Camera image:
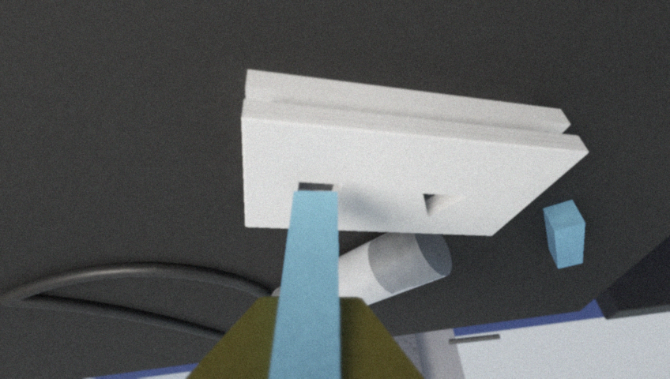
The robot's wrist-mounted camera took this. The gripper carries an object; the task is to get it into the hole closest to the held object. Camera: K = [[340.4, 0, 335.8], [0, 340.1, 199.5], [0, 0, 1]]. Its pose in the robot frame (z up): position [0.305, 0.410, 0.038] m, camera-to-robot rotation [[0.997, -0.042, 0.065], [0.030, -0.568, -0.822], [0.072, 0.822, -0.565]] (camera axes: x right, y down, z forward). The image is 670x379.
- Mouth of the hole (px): [317, 195]
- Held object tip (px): [316, 207]
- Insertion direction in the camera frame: [-0.07, -0.82, 0.57]
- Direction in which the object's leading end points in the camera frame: [-0.01, -0.68, 0.73]
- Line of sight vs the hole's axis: 55°

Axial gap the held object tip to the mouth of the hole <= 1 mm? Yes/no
No
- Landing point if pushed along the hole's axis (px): [315, 186]

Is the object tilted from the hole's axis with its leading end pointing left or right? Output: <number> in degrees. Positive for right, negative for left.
+4

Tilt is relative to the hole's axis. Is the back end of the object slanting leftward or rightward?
It slants leftward.

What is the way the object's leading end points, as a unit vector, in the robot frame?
[0.07, -0.21, -0.97]

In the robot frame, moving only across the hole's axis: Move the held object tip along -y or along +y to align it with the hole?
-y

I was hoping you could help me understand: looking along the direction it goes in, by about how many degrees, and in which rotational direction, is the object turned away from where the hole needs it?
10° counterclockwise

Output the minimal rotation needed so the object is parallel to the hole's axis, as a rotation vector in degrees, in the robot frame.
[12, 4, 0]

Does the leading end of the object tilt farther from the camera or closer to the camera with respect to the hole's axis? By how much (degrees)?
Farther, 12°

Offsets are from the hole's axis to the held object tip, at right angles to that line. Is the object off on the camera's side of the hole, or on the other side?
the camera's side

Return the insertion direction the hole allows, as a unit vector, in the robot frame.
[0.00, 0.00, -1.00]
